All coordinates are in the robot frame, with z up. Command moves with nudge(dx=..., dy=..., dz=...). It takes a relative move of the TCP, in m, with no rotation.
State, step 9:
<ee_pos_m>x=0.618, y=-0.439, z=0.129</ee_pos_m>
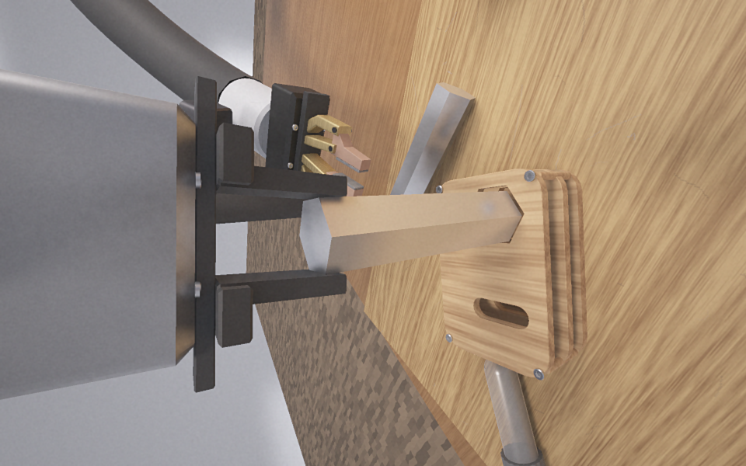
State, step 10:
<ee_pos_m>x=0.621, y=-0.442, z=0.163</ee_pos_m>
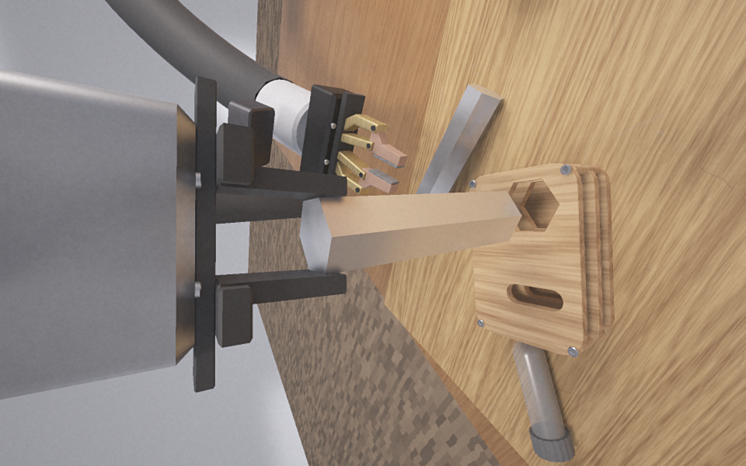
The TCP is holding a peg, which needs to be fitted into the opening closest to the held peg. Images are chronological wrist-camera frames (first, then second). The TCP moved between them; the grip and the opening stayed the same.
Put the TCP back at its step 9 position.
nudge(dx=-0.003, dy=0.003, dz=-0.034)
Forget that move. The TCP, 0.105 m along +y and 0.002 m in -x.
nudge(dx=-0.002, dy=0.105, dz=0.000)
